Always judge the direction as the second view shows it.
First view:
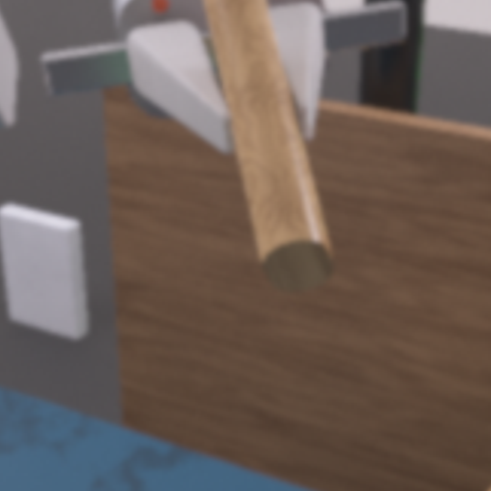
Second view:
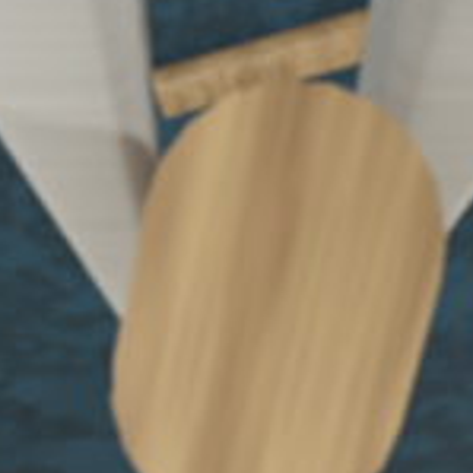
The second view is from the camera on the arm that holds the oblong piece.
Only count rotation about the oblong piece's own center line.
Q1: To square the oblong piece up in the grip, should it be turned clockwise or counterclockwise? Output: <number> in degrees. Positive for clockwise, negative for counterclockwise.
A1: -14
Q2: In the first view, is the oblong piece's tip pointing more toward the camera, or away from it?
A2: Toward
